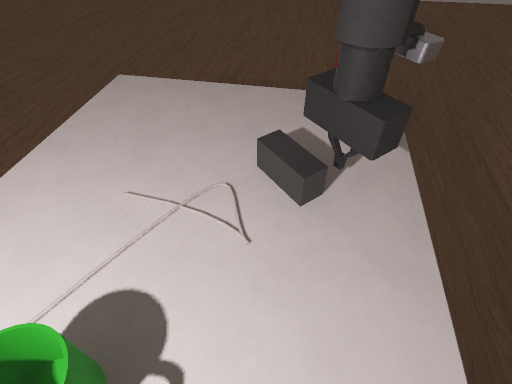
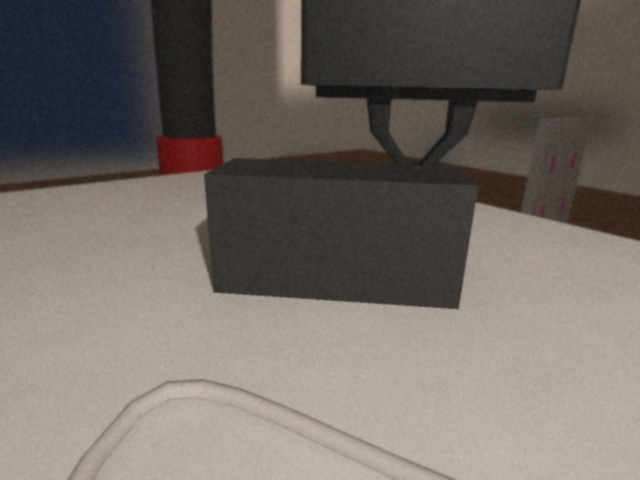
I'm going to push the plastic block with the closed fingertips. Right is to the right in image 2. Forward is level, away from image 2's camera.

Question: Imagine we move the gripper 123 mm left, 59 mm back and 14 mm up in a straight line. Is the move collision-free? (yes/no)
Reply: no
